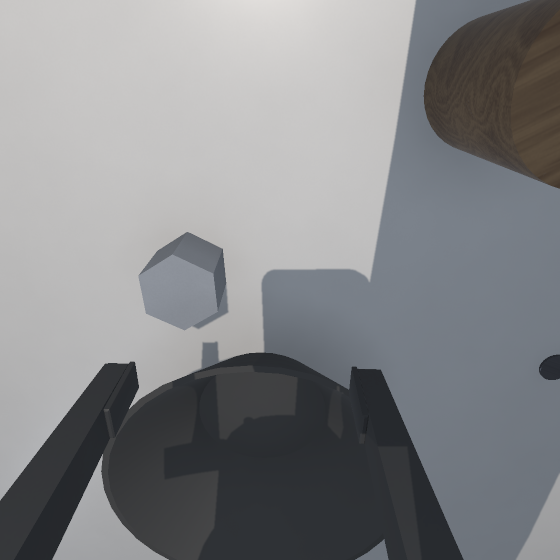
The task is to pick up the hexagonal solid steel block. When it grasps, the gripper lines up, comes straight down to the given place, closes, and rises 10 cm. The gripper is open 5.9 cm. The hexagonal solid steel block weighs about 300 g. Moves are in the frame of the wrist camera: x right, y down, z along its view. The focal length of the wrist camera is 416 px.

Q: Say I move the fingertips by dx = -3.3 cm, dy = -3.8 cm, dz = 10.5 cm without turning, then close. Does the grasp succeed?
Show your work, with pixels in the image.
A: Open fingertips: (143, 258) and (254, 260)
Their height above the table: 1.4 cm
Way in: clear.
The fingers overlap it by 2.0 cm from their tips.
Width at the pads: 3.7 cm
Once gripped, the pads press on it head-on.
Weight: about 300 g
Center of mass: (186, 279), 1.1 cm horizontally from the middle of where it's gripped
The pads can hold that.
Answer: Yes.

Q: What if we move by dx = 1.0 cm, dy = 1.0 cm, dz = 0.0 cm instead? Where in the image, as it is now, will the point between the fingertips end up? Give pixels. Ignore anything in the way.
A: (278, 414)

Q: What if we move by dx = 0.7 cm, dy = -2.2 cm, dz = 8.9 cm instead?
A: (273, 288)

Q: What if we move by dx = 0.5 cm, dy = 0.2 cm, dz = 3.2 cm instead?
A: (265, 361)

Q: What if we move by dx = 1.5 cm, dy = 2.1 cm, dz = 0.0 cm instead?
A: (296, 453)

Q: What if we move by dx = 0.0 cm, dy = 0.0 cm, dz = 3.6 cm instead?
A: (252, 353)

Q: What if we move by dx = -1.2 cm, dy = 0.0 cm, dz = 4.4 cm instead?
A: (221, 350)

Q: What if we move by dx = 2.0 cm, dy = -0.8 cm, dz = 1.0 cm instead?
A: (313, 343)

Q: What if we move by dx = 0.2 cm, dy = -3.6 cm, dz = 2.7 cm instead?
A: (255, 254)
